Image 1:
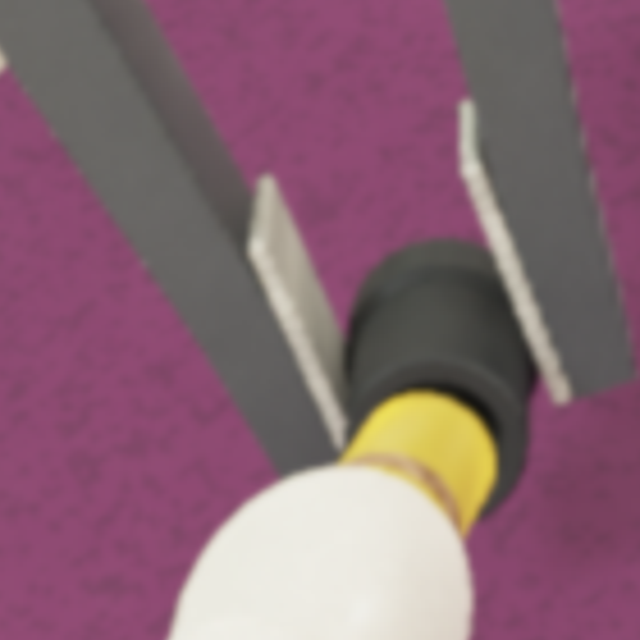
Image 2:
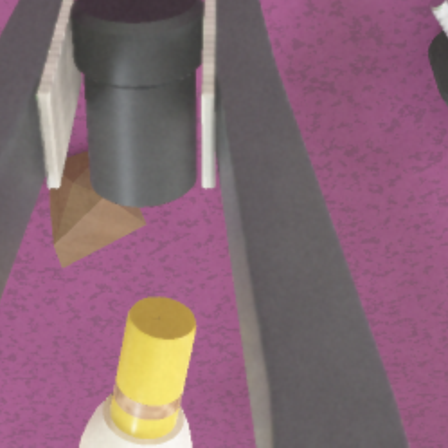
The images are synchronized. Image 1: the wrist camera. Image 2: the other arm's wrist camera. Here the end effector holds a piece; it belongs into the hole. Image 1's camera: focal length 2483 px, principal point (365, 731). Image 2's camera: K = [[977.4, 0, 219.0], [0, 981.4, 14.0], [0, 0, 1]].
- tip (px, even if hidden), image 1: (428, 457)
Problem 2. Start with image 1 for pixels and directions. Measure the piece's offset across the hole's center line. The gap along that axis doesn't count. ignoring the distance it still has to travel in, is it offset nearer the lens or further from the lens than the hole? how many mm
nearer the lens, 9 mm
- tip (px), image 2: (162, 317)
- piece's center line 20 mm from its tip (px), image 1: (374, 545)
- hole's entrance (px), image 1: (435, 446)
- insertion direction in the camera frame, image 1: [0.06, -0.49, 0.87]
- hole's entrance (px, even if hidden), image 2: (143, 177)
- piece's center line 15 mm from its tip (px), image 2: (149, 383)
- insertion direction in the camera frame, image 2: [0.00, -0.91, -0.41]
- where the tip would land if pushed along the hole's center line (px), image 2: (159, 205)
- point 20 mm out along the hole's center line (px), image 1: (429, 527)
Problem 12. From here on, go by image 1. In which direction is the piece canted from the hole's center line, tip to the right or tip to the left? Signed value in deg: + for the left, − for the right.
-12
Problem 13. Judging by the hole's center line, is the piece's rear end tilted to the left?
yes
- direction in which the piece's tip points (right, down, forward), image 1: [0.25, -0.47, 0.84]
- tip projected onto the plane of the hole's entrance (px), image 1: (436, 361)
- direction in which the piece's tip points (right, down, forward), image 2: [0.18, -0.93, -0.33]
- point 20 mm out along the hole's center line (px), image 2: (147, 267)
